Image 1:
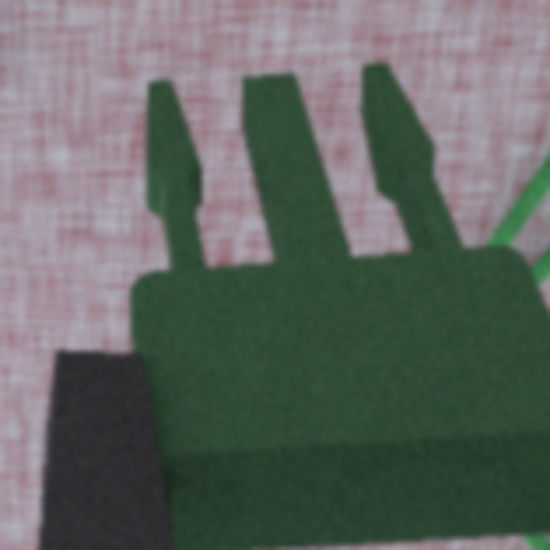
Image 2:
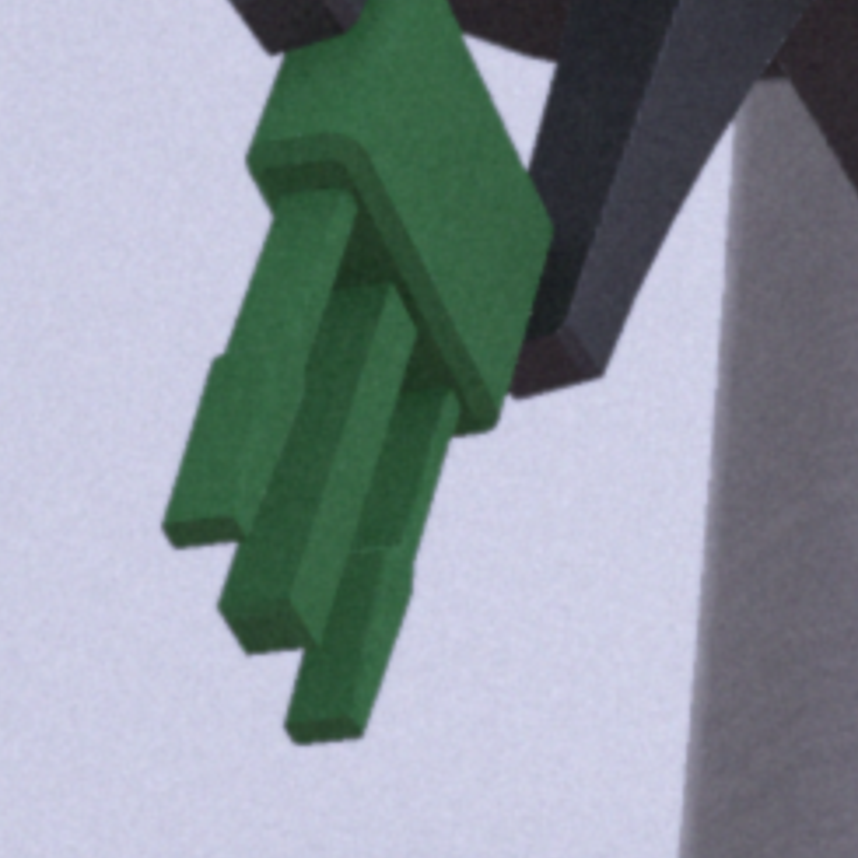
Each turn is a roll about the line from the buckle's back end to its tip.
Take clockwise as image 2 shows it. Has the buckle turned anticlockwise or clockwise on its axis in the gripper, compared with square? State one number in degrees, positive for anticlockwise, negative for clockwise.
-9

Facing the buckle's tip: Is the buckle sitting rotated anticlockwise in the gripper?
no
